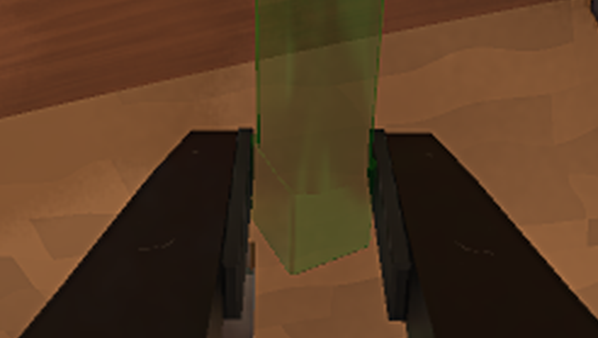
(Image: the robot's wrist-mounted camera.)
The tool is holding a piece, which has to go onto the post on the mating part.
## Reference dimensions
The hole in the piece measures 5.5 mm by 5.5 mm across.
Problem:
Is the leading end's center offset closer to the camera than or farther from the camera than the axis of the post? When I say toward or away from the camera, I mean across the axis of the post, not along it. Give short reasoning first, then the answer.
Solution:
Leading end at [310, 232], post at [232, 254]
Gap along the axis ≈ 5.8 mm
Pushed straight on, it lands at [307, 268]
Its miss has a component of 11.9 px closer to the camera
Scale that way ≈ 6.4 px/mm
Offset = 11.9 / 6.4 = 1.9 mm
Answer: Closer
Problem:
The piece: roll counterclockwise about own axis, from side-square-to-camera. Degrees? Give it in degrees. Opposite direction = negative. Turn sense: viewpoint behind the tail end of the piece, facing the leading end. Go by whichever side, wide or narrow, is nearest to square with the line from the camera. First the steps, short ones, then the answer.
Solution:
Across its leading end, its midline runs from [269, 247] to [349, 217]
Square to the camera, that would run from [264, 230] to [355, 233]
So it's rolled about 29° counterclockwise
Answer: +29
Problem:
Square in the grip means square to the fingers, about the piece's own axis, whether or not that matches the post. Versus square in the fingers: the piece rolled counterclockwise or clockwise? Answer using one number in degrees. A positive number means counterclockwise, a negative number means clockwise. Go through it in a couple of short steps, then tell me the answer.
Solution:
Across its leading end, its midline runs from [269, 247] to [349, 217]
Square in the fingers, that would run from [264, 231] to [355, 232]
So it's rolled about 28° counterclockwise
Answer: +28
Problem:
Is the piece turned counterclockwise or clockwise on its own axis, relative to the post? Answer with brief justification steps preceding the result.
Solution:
Across its leading end, its midline runs from [269, 247] to [349, 217]
Matched to the post, that would run from [264, 231] to [355, 232]
So it's rolled about 28° counterclockwise
Answer: Counterclockwise
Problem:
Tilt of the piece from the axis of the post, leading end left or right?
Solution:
Right
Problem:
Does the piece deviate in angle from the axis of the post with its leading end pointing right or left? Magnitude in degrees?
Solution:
2 degrees right
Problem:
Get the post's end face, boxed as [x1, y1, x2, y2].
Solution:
[214, 241, 251, 267]
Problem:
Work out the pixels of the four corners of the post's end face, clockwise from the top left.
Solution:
[216, 241], [251, 242], [249, 267], [214, 266]
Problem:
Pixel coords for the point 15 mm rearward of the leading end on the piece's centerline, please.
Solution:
[313, 127]
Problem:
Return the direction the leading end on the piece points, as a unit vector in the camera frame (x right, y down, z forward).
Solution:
[-0.02, 0.72, 0.69]
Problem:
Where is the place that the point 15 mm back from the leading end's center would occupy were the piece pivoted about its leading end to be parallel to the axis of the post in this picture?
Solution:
[317, 125]
